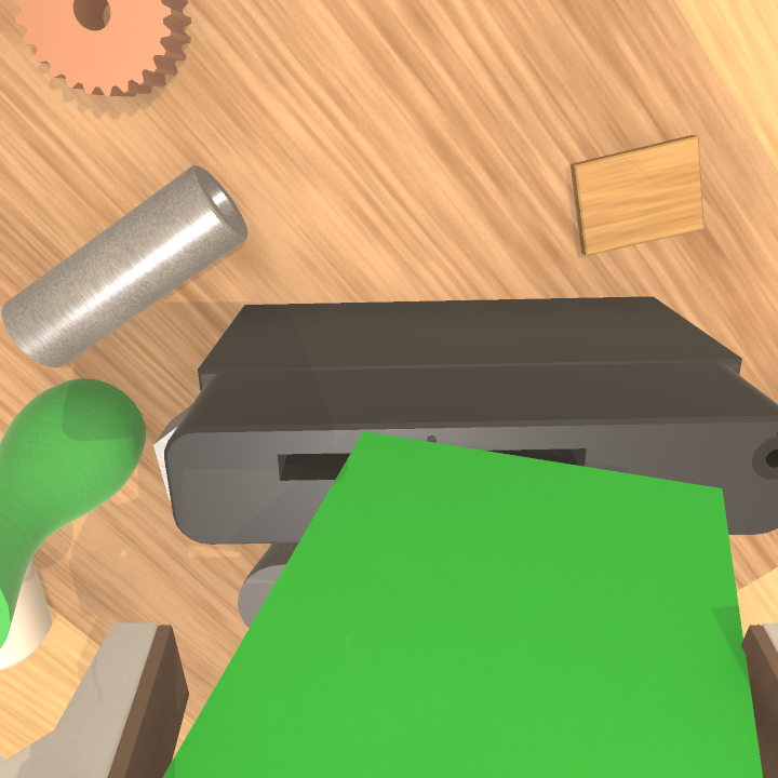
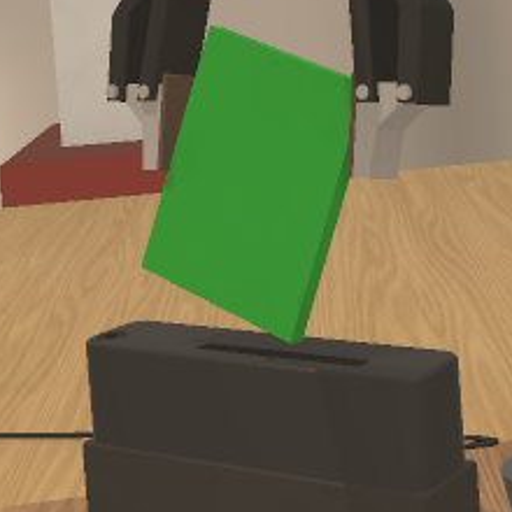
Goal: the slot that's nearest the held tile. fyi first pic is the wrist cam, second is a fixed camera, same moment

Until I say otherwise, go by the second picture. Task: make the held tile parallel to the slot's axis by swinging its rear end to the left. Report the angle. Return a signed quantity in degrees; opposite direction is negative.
20
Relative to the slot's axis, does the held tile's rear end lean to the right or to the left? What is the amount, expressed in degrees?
right, 20°
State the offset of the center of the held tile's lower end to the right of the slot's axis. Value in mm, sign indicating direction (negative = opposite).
-18.5
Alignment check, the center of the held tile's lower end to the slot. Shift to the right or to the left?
right
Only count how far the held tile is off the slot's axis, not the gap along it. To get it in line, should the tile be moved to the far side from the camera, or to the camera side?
To the camera side, 5.7 mm.
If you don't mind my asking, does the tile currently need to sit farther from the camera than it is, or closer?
closer
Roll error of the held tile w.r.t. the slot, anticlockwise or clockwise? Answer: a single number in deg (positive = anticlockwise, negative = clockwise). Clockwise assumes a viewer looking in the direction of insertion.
-1
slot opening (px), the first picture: (431, 464)
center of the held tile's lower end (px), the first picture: (529, 470)
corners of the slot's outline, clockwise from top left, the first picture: (277, 454), (586, 448), (583, 475), (279, 480)
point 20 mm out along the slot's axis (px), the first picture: (437, 513)
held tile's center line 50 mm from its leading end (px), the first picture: (480, 694)
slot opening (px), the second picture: (281, 354)
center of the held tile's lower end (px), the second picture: (219, 303)
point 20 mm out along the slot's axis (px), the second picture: (276, 293)
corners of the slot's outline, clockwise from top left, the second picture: (195, 348), (208, 342), (371, 360), (359, 366)
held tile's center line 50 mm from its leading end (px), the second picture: (261, 157)
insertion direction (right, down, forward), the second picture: [0.07, 1.00, 0.05]
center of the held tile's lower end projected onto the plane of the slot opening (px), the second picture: (223, 356)
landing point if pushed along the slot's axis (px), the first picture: (514, 431)
